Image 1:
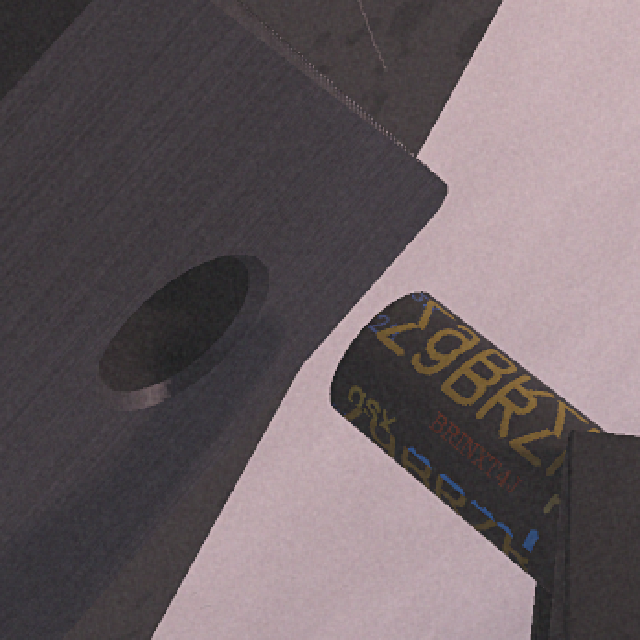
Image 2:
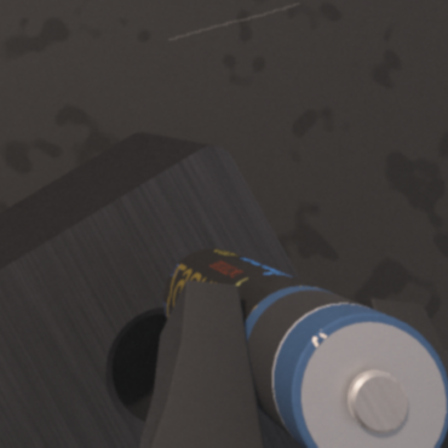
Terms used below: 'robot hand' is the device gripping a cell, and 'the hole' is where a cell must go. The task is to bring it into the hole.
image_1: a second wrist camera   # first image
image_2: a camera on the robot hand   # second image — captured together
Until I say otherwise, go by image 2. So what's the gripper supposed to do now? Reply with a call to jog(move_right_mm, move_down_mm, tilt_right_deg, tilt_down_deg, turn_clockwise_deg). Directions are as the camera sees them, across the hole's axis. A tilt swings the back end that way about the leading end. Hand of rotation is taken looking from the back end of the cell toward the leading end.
jog(-3.0, 13.1, 4, 3, 0)
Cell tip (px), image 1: (381, 350)
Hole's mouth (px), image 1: (186, 333)
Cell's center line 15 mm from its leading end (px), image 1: (494, 442)
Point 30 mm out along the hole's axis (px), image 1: (401, 557)
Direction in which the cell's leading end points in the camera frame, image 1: [-0.78, -0.53, 0.34]
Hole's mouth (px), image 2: (167, 371)
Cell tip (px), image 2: (213, 300)
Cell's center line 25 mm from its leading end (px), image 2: (275, 338)
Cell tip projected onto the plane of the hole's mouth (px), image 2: (184, 282)
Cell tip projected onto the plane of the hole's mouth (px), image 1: (299, 270)

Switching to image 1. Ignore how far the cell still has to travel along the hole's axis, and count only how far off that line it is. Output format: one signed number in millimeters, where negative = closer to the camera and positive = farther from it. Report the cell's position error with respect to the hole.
6.6
